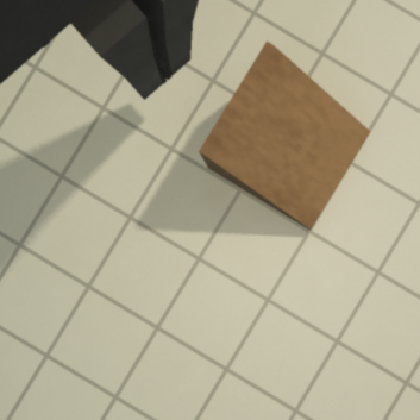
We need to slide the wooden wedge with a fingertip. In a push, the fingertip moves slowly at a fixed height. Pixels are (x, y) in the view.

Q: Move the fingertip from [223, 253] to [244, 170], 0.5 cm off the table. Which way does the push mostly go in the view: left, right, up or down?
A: up

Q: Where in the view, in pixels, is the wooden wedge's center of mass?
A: [275, 136]

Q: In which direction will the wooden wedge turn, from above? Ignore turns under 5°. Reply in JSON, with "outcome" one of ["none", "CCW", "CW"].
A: {"outcome": "CW"}
